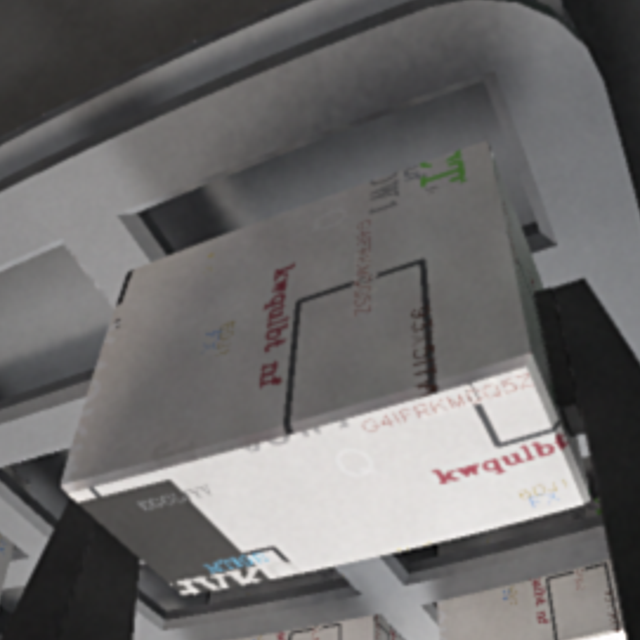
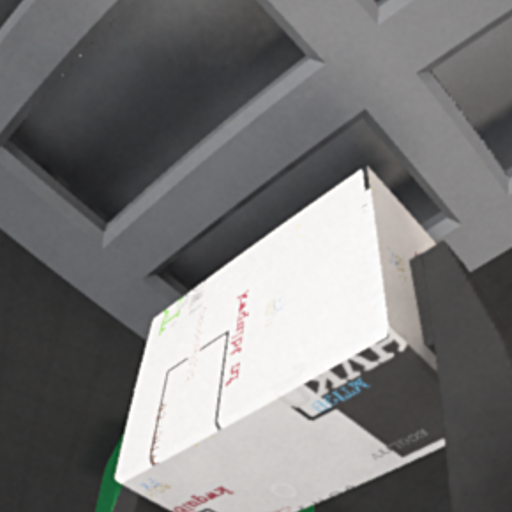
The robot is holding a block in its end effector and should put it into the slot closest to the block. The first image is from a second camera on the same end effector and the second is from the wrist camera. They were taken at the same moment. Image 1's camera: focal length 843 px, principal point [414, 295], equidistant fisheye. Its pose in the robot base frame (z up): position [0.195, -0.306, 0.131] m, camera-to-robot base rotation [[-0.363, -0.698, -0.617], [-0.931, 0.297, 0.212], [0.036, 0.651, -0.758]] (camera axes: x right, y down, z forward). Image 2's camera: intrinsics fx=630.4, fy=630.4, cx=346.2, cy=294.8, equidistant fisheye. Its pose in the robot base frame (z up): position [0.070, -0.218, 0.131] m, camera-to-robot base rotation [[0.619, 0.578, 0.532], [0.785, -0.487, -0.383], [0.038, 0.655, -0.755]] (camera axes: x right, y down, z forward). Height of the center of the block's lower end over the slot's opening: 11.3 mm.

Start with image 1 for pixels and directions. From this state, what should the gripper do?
It's lined up and straight, so guide it straight in.

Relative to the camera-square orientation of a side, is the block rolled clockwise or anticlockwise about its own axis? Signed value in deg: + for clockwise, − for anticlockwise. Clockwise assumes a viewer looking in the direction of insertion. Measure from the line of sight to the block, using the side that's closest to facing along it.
-27
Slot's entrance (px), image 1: [337, 228]
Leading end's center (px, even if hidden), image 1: [334, 273]
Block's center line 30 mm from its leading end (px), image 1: [325, 436]
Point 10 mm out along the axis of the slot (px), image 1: [335, 269]
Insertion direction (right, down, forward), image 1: [-0.04, -0.65, 0.76]
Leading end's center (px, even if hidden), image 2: [294, 287]
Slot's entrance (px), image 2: [295, 252]
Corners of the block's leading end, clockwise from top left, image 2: [159, 317], [365, 169], [443, 256], [241, 378]
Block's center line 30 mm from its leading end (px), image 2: [290, 410]
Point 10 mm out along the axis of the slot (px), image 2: [293, 282]
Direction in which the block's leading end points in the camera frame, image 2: [-0.04, -0.66, 0.75]
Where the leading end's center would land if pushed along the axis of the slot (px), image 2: [296, 252]
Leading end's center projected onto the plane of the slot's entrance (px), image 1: [337, 227]

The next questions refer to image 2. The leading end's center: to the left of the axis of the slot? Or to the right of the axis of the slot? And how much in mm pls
Right, 0.2 mm
